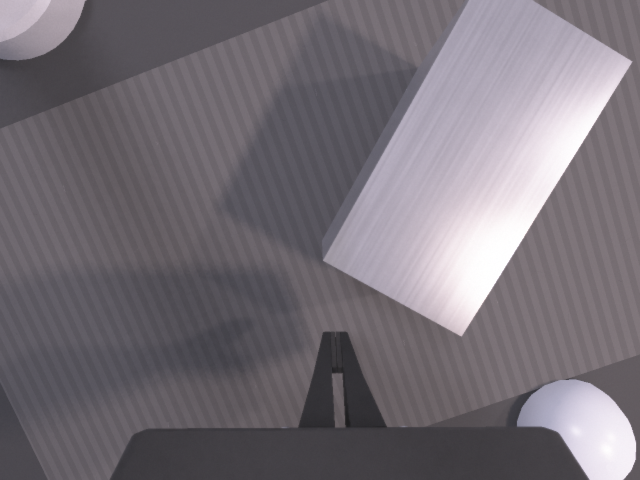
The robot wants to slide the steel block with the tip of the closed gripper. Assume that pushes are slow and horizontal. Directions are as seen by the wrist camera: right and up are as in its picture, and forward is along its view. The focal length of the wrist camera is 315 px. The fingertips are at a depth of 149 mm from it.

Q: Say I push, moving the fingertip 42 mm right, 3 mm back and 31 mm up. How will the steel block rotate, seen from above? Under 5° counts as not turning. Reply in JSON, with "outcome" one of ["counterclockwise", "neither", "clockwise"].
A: {"outcome": "counterclockwise"}

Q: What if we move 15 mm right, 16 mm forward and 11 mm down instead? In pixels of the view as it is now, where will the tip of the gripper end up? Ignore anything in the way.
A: (361, 346)

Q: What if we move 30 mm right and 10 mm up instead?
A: (399, 313)
